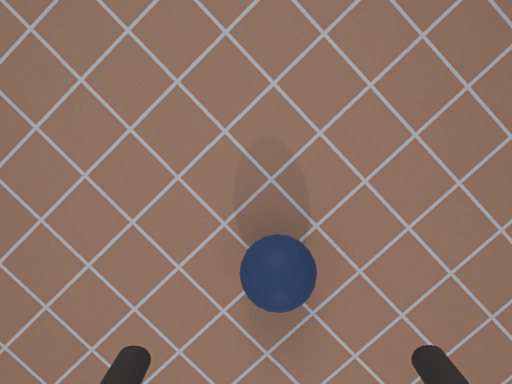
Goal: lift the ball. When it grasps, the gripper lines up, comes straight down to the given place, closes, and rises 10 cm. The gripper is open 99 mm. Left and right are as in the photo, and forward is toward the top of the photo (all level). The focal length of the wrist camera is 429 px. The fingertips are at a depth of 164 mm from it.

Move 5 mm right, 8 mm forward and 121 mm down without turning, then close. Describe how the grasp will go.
A finger catches its edge, and pushes it aside.
